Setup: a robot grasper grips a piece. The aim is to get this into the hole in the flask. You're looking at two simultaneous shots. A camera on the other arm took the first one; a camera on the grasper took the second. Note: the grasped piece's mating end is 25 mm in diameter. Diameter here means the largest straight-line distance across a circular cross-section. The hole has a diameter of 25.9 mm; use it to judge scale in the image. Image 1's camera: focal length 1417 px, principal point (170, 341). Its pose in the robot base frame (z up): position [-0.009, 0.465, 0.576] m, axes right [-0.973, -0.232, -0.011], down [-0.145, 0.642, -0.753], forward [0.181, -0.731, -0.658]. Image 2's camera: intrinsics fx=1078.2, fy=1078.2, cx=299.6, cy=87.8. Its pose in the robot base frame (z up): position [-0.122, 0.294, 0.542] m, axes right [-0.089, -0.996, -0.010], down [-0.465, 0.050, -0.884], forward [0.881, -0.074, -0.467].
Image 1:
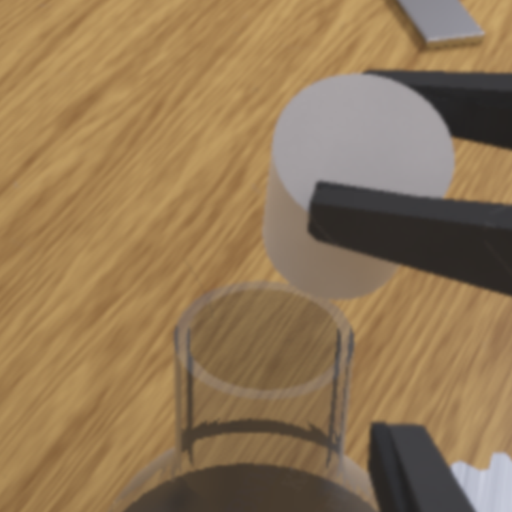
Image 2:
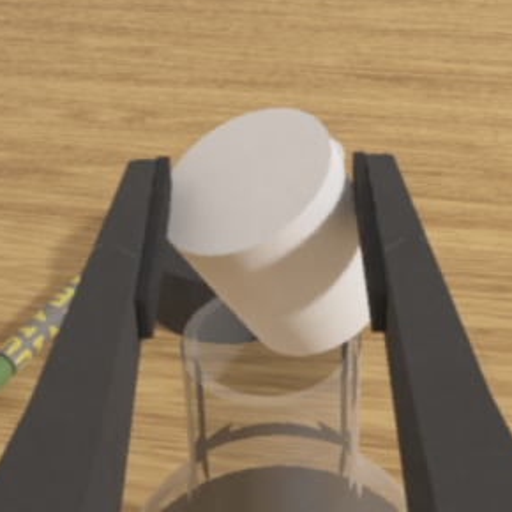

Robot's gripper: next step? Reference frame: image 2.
Tilt the piece's upper end 23° right and 12° away from the camera, pivoting on its bottom. Shift the piece 8 mm left and 9 mm away from the camera. Then push it straight in.

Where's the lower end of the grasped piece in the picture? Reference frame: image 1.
(333, 234)

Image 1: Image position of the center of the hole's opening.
(263, 337)

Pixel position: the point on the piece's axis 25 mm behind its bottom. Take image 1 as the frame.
(362, 156)

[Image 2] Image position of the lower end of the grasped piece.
(317, 289)

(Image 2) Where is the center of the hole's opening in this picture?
(270, 340)

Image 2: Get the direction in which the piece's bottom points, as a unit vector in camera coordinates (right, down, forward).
[0.40, 0.70, 0.60]

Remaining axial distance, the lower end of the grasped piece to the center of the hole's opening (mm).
18 mm

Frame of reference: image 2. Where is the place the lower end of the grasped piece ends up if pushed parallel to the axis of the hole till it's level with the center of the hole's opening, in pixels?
(318, 378)

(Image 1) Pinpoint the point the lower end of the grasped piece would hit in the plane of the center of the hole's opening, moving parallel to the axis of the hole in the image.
(327, 319)
